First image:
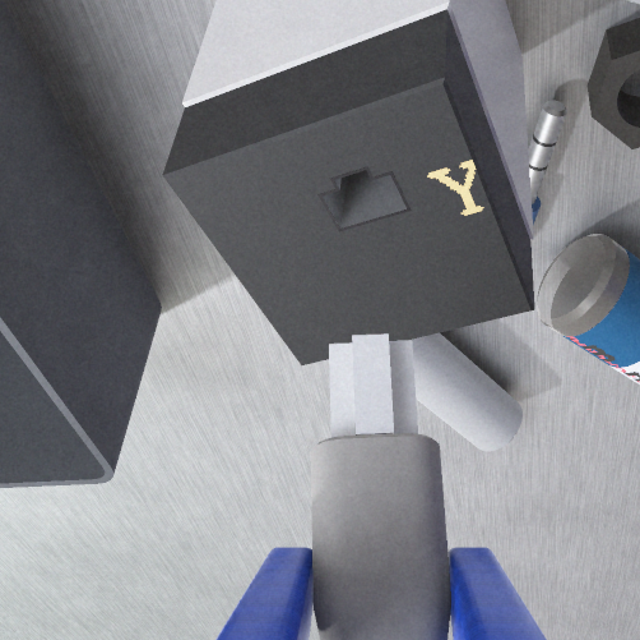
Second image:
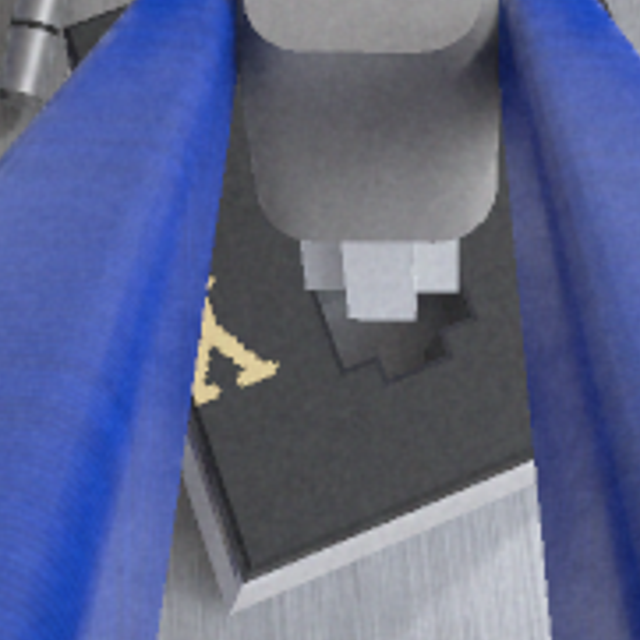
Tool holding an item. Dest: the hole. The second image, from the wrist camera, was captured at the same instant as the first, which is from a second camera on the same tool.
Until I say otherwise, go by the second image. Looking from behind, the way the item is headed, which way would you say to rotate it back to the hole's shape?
Counterclockwise.
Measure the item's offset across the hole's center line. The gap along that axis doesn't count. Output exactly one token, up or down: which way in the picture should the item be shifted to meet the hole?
up
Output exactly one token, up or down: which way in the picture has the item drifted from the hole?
down
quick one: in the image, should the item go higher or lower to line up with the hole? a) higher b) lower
a
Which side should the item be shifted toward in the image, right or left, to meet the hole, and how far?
Right, 3 mm
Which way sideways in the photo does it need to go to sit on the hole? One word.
right
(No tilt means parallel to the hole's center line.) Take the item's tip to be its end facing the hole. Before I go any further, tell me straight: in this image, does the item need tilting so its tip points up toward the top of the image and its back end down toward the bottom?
Yes
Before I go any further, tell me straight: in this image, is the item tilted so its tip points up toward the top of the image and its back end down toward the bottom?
No
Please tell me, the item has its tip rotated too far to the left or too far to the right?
Too far to the right.
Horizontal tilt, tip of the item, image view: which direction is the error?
Right
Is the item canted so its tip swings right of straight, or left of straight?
Right
